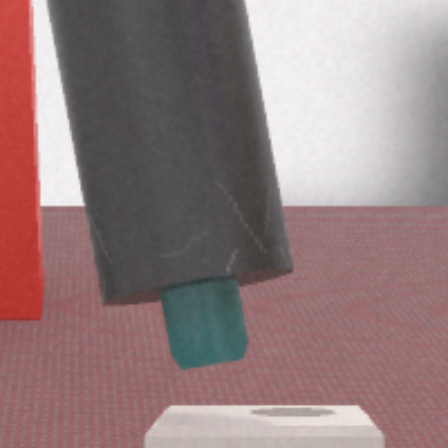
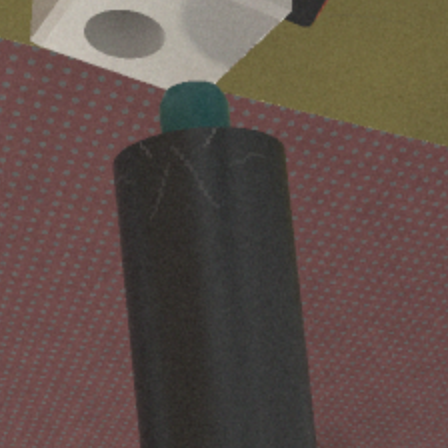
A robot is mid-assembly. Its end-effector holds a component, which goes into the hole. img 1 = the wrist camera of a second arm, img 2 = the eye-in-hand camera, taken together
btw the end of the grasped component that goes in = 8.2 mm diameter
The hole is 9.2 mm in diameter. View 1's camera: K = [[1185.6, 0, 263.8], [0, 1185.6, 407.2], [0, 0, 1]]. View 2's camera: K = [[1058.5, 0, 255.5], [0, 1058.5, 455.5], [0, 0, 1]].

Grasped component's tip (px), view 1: (212, 364)
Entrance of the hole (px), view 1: (293, 412)
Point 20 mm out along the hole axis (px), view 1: (293, 217)
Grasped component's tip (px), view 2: (192, 92)
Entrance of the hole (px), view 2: (124, 35)
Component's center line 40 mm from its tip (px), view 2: (227, 434)
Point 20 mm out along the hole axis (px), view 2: (118, 197)
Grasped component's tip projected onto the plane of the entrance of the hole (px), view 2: (193, 54)
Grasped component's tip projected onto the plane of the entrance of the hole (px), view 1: (212, 413)
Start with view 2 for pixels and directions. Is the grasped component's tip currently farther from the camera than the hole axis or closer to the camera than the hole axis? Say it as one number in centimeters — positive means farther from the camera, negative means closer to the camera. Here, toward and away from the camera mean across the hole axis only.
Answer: 0.27
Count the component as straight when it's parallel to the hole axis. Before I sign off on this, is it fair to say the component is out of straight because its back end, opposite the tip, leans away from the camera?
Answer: Yes
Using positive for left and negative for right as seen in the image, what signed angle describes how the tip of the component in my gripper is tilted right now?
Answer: 7°
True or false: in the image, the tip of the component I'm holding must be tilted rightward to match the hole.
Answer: True
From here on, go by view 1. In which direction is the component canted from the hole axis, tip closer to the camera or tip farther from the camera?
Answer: Closer
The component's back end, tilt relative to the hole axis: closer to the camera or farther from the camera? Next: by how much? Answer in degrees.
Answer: Farther, 4 degrees
